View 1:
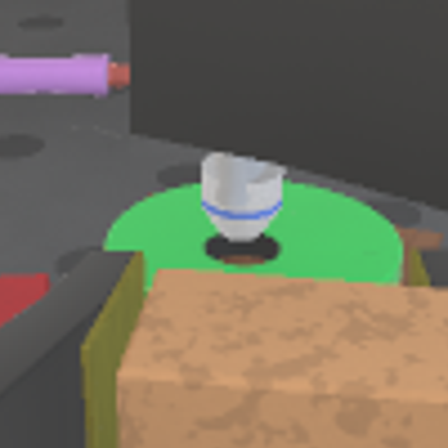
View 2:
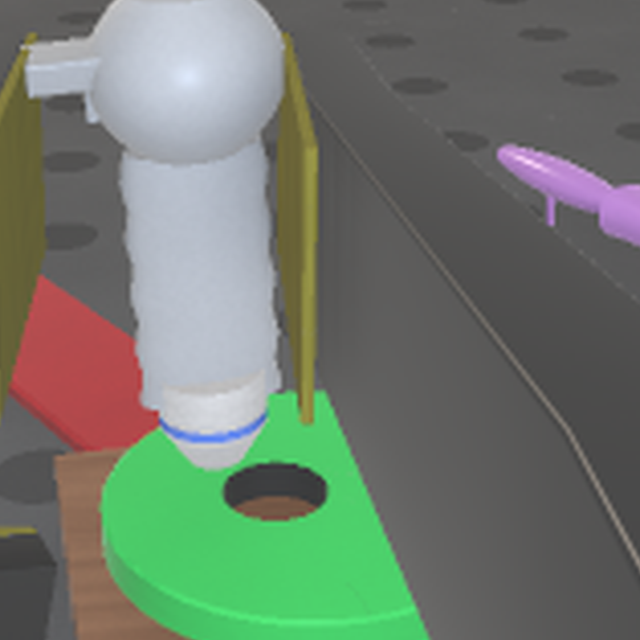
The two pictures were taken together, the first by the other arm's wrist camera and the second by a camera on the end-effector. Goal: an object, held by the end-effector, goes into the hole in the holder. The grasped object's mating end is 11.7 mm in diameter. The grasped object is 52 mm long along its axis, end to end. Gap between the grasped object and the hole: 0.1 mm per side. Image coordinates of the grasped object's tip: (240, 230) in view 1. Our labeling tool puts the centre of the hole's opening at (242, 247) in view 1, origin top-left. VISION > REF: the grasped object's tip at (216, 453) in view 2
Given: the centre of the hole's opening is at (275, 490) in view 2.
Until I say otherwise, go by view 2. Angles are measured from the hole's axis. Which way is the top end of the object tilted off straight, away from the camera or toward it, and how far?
Toward the camera, 1.8 degrees
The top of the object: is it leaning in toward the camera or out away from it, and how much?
In toward the camera, 1.8 degrees
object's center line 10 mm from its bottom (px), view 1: (242, 169)
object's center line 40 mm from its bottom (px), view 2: (188, 105)
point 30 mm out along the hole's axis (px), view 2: (269, 240)
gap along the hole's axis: 6.3 mm
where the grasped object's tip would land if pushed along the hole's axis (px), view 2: (218, 504)
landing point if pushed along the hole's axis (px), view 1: (239, 268)
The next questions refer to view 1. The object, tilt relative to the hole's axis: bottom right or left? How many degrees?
left, 0.7°
